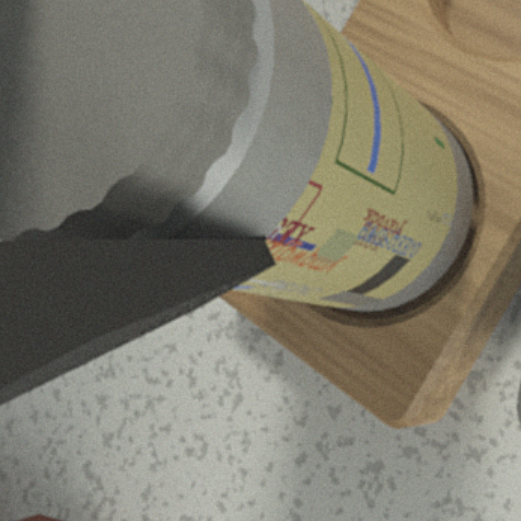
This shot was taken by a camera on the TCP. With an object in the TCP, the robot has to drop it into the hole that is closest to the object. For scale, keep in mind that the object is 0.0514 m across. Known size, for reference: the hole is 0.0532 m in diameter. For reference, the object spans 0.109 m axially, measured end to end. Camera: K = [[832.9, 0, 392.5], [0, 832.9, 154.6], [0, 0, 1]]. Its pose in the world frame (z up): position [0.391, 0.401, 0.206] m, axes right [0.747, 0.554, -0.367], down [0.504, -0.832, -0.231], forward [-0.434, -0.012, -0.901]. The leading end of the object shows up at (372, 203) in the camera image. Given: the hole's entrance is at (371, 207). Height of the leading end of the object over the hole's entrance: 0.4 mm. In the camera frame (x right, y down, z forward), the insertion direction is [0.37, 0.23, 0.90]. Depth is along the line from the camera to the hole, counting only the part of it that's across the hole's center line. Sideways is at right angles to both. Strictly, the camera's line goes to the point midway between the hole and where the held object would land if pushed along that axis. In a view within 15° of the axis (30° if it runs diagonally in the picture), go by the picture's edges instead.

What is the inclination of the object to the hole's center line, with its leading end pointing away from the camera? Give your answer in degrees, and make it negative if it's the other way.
0
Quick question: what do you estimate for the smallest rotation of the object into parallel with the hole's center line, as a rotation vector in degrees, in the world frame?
[1, 0, 0]
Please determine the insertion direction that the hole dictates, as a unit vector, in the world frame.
[0.00, 0.00, -1.00]
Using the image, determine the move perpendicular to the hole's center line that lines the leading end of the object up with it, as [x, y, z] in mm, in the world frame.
[0.1, -0.9, 0.0]
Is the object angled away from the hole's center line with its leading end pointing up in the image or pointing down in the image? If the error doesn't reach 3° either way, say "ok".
ok
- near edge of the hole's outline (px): (467, 250)
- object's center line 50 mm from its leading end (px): (271, 155)
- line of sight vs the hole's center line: 25°
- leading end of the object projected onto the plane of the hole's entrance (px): (373, 204)
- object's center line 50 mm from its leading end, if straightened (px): (268, 156)
